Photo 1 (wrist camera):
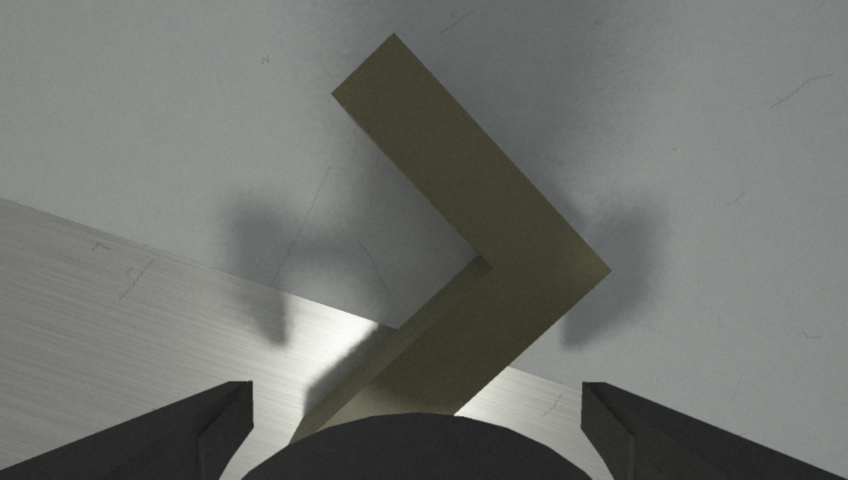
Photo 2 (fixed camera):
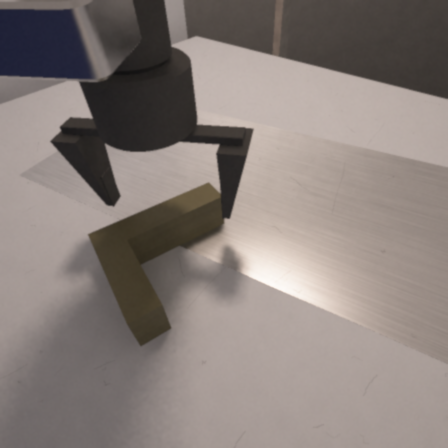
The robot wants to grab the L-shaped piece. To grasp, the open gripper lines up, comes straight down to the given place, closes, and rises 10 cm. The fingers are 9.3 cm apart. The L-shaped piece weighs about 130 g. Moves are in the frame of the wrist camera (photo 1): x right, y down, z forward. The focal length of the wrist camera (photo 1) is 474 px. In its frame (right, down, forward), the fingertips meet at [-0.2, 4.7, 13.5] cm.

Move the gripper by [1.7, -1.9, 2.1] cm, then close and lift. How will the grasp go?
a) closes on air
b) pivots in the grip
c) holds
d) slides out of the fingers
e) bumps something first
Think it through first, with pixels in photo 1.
Open fingertips: [329, 322] and [613, 324]
Their height above the table: 1.2 cm
Way in: clear.
The fingers overlap it by 2.1 cm from their tips.
Width at the pads: 5.0 cm
Once gripped, the pads press on it head-on.
Weight: about 130 g
Center of mass: [439, 282], 1.6 cm horizontally from the middle of where it's gripped
The pads can hold that.
Answer: c

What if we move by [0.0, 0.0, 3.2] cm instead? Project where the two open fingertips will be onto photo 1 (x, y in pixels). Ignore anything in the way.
[286, 372] and [551, 373]

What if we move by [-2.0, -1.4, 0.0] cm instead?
[183, 355] and [511, 356]
